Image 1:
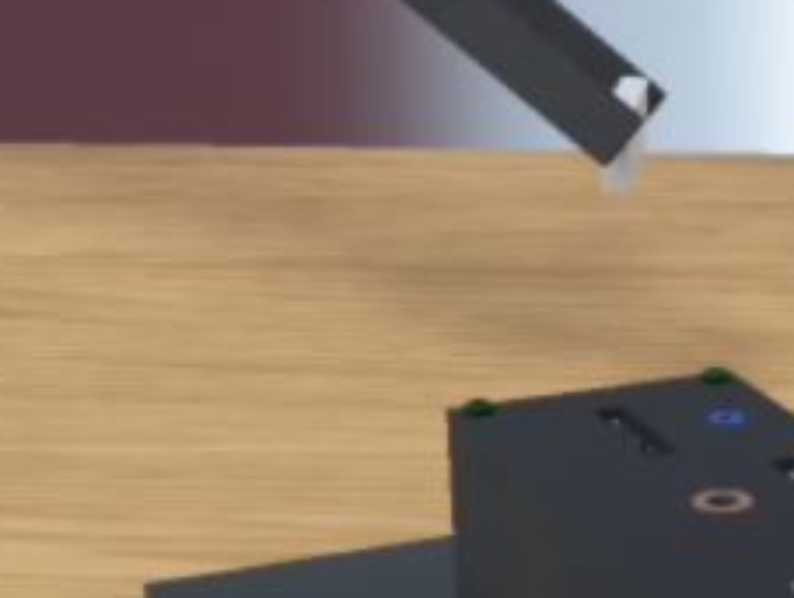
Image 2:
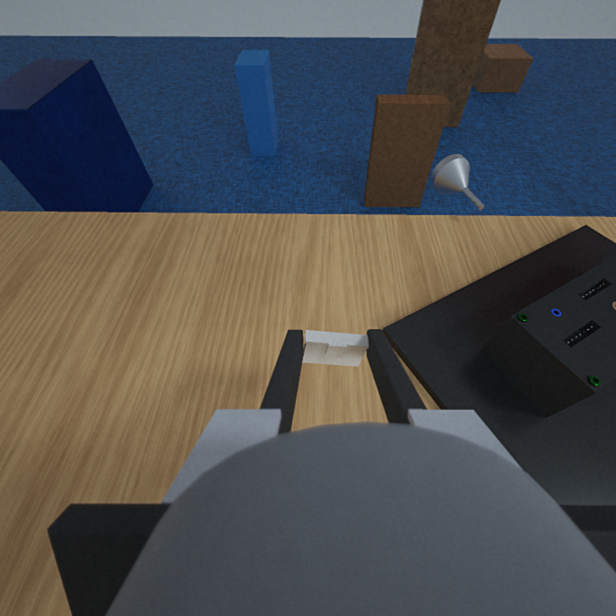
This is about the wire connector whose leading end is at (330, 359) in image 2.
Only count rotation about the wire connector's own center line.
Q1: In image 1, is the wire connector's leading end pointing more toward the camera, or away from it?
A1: Away

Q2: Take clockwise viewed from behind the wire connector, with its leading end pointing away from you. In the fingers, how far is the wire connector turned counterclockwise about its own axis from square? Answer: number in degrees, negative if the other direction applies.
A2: 0

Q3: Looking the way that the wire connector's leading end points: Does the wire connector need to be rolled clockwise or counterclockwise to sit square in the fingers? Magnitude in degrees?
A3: 0°
